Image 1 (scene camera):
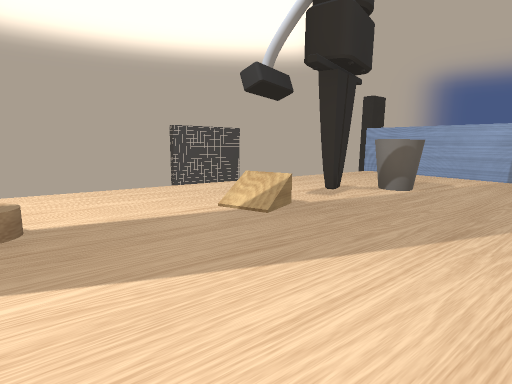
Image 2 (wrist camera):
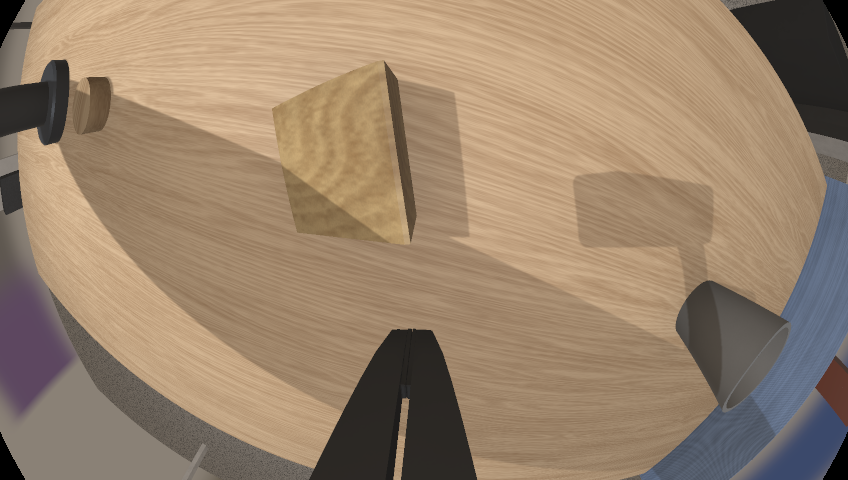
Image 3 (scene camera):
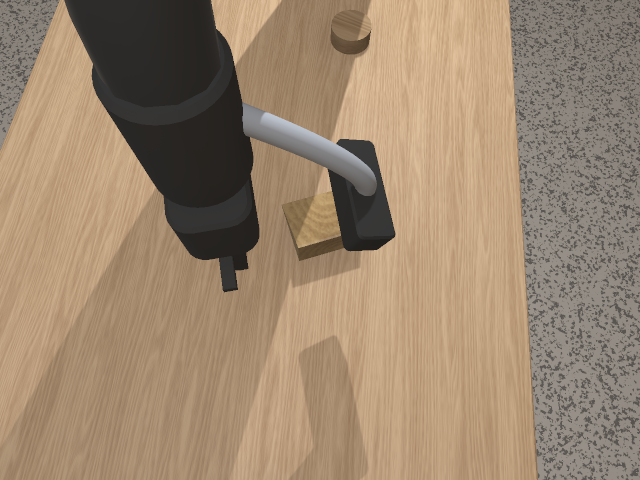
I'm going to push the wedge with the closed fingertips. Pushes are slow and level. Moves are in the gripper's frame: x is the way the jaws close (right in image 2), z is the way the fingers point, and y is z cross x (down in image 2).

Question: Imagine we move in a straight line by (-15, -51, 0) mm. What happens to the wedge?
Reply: It slides along with almost no turn.

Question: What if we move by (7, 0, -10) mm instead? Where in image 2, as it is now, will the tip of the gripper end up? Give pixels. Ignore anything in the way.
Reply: (427, 350)

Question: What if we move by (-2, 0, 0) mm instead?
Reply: (407, 335)

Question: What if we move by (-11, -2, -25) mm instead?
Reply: (379, 371)

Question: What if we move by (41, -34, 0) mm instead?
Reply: (513, 267)

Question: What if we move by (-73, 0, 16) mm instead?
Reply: (283, 307)

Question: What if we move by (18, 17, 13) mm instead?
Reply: (450, 343)

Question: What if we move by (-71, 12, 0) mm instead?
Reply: (278, 343)
